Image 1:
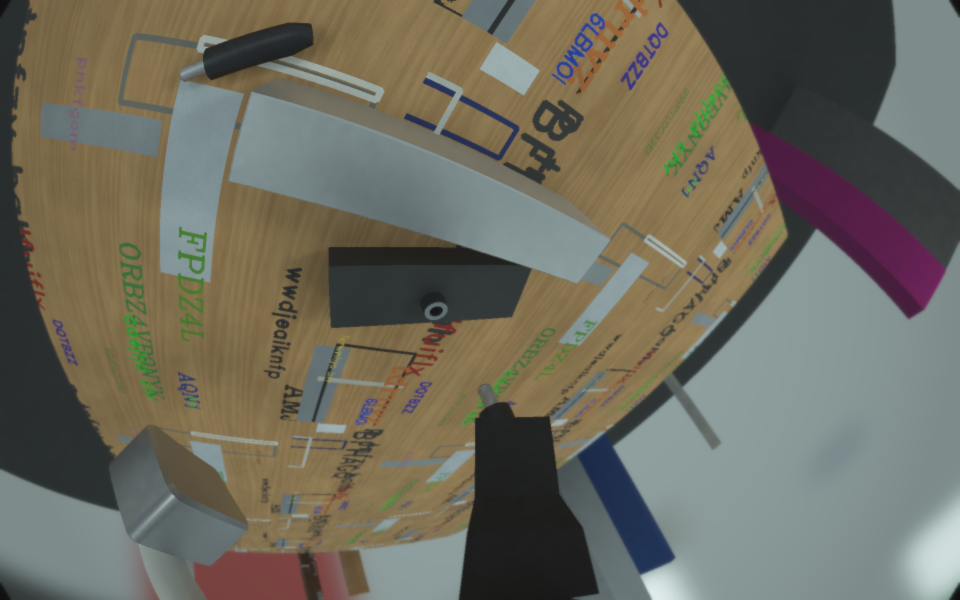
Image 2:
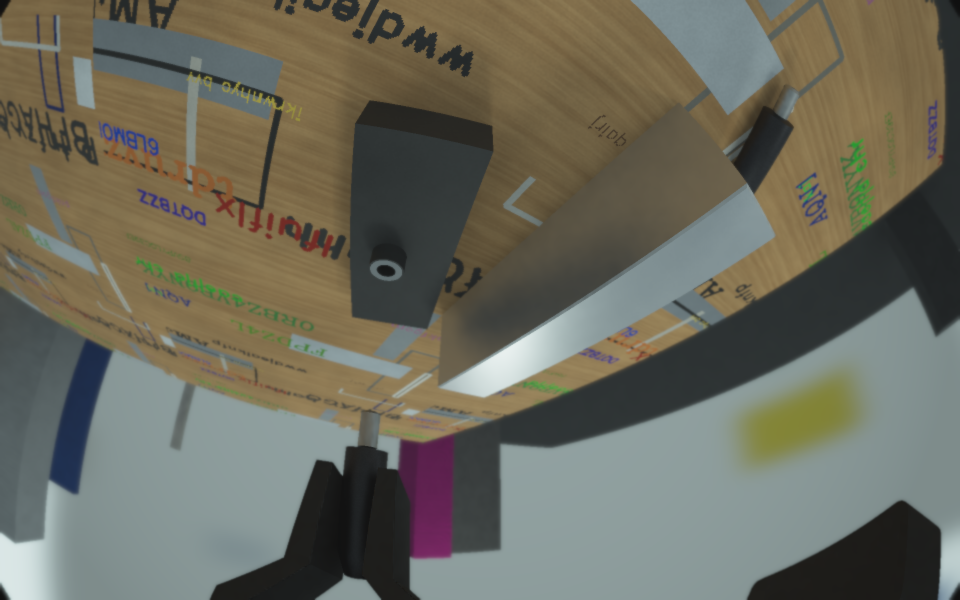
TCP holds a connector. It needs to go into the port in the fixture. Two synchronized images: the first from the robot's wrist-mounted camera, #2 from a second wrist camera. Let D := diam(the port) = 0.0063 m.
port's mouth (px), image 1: [436, 311]
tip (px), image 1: [483, 386]
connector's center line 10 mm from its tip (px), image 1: [493, 408]
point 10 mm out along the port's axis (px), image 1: [442, 327]
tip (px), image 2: [371, 411]
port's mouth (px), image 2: [386, 270]
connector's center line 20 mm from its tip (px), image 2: [364, 482]
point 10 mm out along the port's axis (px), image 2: [380, 296]
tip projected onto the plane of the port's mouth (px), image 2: [391, 282]
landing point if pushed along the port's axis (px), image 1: [450, 307]
